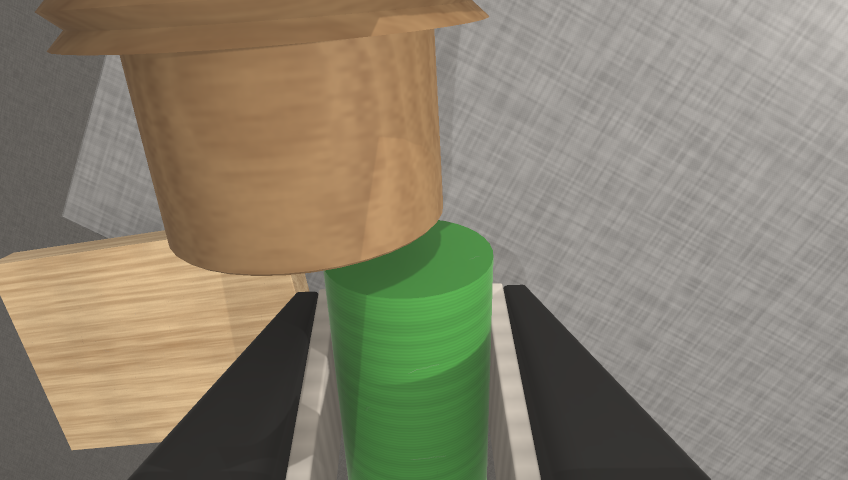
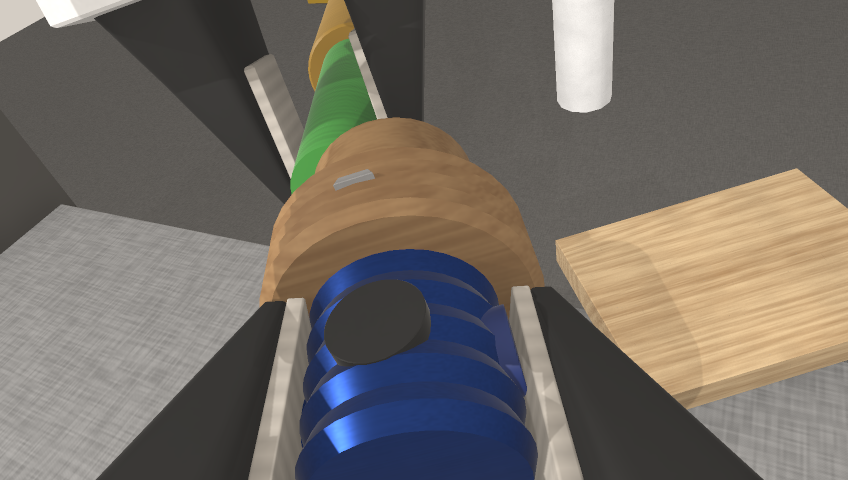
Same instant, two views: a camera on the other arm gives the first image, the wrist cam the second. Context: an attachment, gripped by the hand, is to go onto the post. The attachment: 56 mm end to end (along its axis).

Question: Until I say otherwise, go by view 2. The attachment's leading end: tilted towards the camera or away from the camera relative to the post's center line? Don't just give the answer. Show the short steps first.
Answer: Leading end at [394, 189]
50 mm back along its center line: [415, 440]
If it were straight, that would be at [394, 432]
The difference has a component of 8.2 px away from the camera
At about 5.51 px/mm, that's 8.2 / 5.51 = 1.5 mm
Its rear end leans asin(1.5 / 50) = 2° that way, so its leading end points towards the camera
Final answer: towards

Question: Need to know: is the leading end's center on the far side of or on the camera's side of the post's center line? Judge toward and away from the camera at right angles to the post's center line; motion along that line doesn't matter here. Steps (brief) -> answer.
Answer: View 2: leading end at [394, 189], post at [341, 189]
View 1: leading end at [310, 215], post at [407, 253]
Let g be the gap along the axis, d the offset away from view 2's camera, and s the offset to the right in view 2
s ≈ 9.7 mm
In view 2 it looks -1.3 mm out along the axis: 0.53 g + 0.84 d - 0.07 s = -1.3
In view 1 it looks 4.5 mm out along the axis: 0.89 g + 0.42 d + 0.2 s = 4.5
Solving: g = 4.6 mm, d = -3.6 mm
Final answer: camera's side

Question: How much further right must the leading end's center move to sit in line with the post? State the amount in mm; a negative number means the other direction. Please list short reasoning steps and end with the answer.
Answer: Leading end at [394, 189], post at [341, 189]
Gap along the axis ≈ 4.6 mm
Pushed straight on, it lands at [394, 176]
Its miss has a component of 52.3 px right
Scale that way ≈ 5.41 px/mm
Offset = 52.3 / 5.41 = 9.7 mm
Final answer: -9.7

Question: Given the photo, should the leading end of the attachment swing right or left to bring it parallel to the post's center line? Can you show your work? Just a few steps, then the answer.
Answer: Leading end at [394, 189]
50 mm back along its center line: [415, 440]
If it were straight, that would be at [394, 432]
The difference has a component of 22.1 px right
At about 9.05 px/mm, that's 22.1 / 9.05 = 2.4 mm
Its rear end leans asin(2.4 / 50) = 3° that way, so its leading end points left
Final answer: right
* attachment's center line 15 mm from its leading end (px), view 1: [288, 72]
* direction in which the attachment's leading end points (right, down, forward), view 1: [0.06, 0.91, 0.40]
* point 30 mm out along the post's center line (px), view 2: [325, 298]
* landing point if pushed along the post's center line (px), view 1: [315, 253]
